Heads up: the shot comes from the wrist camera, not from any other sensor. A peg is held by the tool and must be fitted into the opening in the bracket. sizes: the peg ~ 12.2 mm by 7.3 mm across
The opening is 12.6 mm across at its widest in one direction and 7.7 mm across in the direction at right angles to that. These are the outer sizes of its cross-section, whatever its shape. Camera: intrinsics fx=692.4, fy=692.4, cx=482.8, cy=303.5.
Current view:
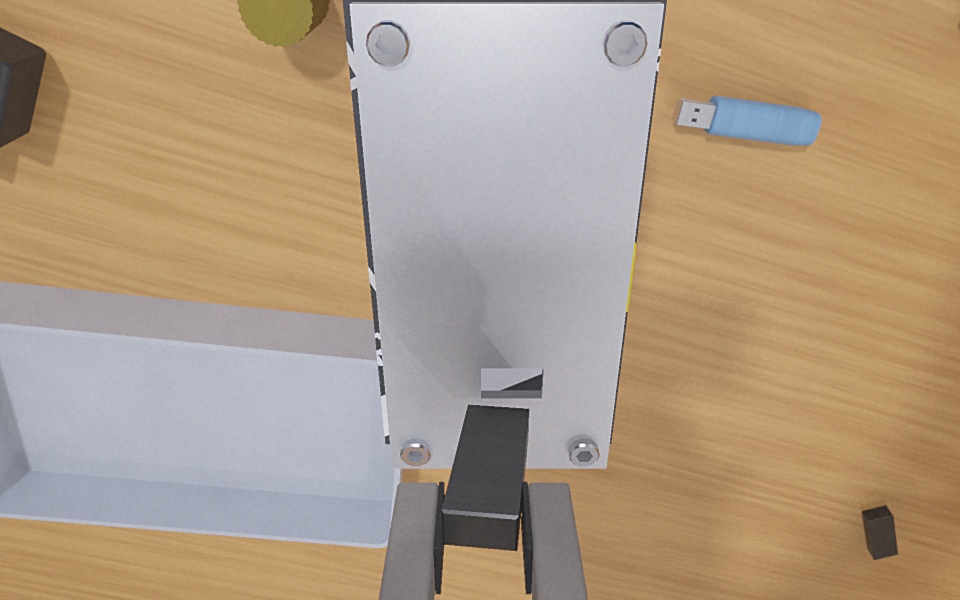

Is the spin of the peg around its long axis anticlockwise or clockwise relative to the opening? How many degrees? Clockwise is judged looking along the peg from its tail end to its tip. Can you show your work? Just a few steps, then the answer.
Across its tip, its midline runs from (470,418) to (527,422)
Matched to the opening, that would run from (470,418) to (527,422)
So it's rolled about 0°
Answer: 0 deg
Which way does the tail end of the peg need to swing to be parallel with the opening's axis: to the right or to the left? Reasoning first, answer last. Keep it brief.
Tip at (498,420)
30 mm back along its center line: (480,525)
If it were straight, that would be at (502,542)
The difference has a component of 20.3 px to the left
At about 6.19 px/mm, that's 20.3 / 6.19 = 3.3 mm
Its tail end leans asin(3.3 / 30) = 6° that way, so its tip points to the right
Answer: Right
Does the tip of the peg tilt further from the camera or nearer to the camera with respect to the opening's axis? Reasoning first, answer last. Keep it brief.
If it were straight, the peg would be seen about 41° from end-on
It's seen about 34° from end-on
Its tail end leans 41 - 34 = 7° nearer to the camera, so its tip points further from the camera
Answer: Further
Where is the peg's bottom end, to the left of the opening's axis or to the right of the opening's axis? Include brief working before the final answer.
Tip at (498,420), opening at (511,383)
Gap along the axis ≈ 5.9 mm
Pushed straight in, it lands at (498,402)
Its miss has a component of 14.6 px to the left
Scale that way ≈ 4.87 px/mm
Offset = 14.6 / 4.87 = 3.0 mm
Answer: Left
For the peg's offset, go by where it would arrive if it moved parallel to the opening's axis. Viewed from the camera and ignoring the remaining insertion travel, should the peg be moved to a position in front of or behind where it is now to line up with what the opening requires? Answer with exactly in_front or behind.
in_front
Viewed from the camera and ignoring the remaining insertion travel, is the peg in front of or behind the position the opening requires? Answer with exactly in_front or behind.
behind
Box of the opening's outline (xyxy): [480, 368, 543, 398]
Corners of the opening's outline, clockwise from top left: (480,368), (543,368), (542,398), (480,398)
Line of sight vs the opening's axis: 38 deg
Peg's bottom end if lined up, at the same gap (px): (512,402)
